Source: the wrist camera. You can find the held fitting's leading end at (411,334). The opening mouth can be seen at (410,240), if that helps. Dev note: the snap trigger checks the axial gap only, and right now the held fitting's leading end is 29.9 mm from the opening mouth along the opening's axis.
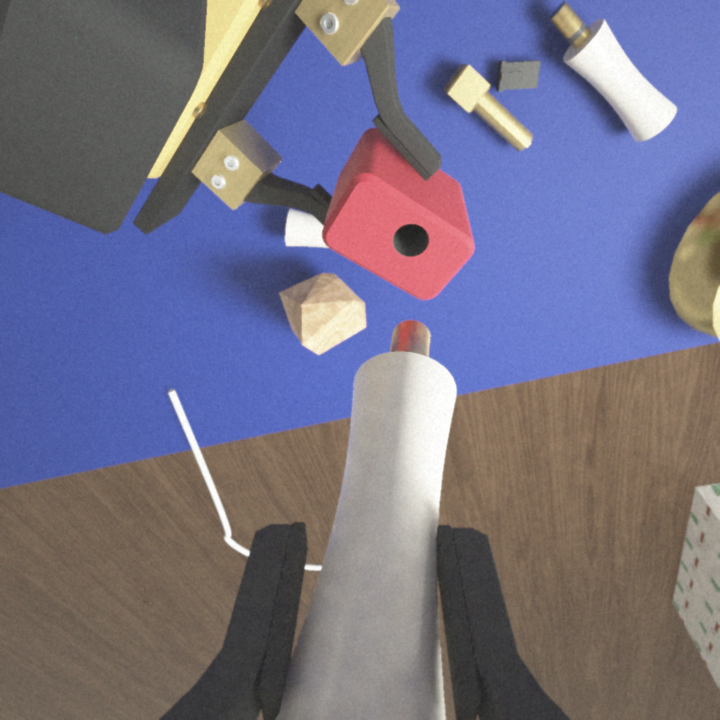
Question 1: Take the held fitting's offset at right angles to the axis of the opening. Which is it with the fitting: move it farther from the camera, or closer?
Move it closer to the camera, 8.7 mm.
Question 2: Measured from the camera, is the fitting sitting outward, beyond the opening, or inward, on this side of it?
Outward
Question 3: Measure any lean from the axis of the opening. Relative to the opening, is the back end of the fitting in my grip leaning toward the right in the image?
No
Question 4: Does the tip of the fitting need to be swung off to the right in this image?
No.
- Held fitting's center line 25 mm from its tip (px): (400,414)
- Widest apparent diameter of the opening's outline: 36 px
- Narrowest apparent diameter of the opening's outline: 32 px
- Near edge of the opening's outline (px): (410,224)
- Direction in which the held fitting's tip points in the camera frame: [0.16, -0.65, 0.74]
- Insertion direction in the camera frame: [0.07, -0.66, 0.75]
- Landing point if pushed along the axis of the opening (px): (410,268)
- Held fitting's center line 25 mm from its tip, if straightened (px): (412,414)
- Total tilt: 5 deg
